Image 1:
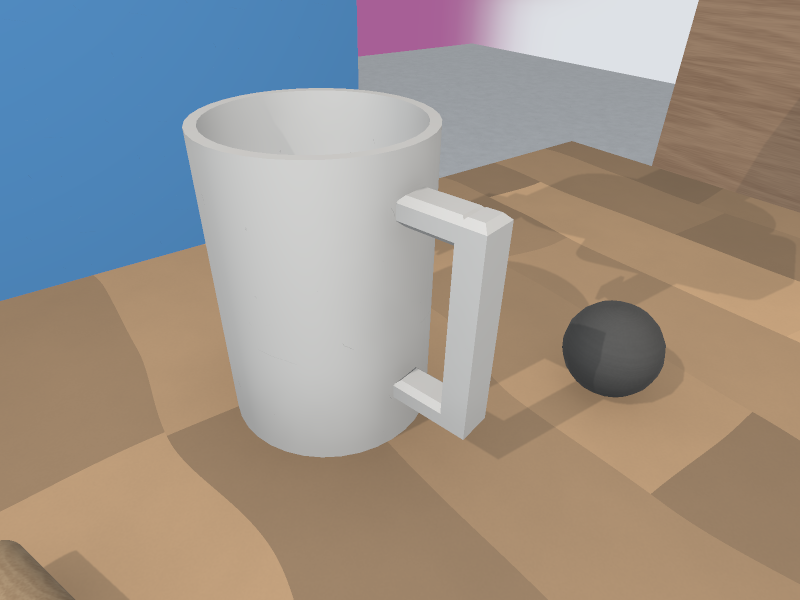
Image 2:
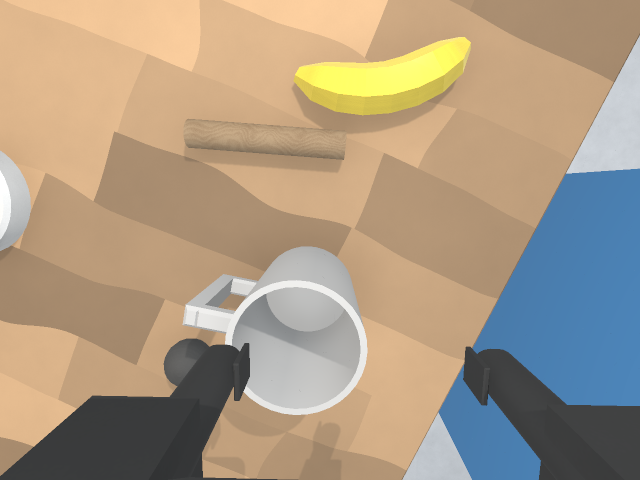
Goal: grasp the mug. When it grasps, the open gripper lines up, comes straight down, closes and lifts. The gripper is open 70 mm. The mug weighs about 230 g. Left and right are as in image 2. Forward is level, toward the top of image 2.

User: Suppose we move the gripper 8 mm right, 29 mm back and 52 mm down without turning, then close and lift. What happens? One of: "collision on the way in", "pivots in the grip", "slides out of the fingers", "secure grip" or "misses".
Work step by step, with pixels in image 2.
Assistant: Open fingertips: (291, 362) and (435, 364)
Their height above the table: 110 mm
Way in: clear.
Between the pads: nothing. They close 7 mm short of it.
Answer: misses
